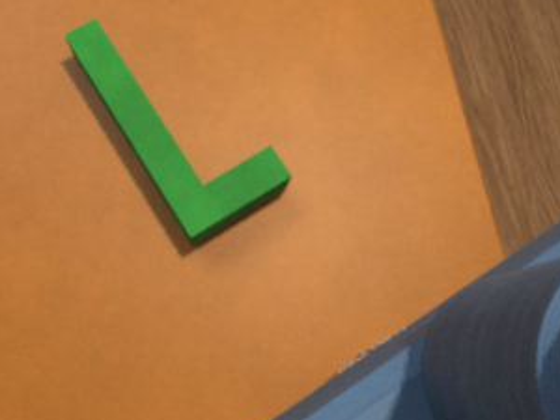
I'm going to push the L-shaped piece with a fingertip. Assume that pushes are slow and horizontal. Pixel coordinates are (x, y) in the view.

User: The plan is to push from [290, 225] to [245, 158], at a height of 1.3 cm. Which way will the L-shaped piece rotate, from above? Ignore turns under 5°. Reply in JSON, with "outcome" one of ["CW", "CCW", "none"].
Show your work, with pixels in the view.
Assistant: In the view, it goes mostly up.
The center of mass is at [167, 143].
The push's line passes right of the center of mass.
Pushing up, right of the center of mass, turns it counterclockwise.
Answer: {"outcome": "CCW"}
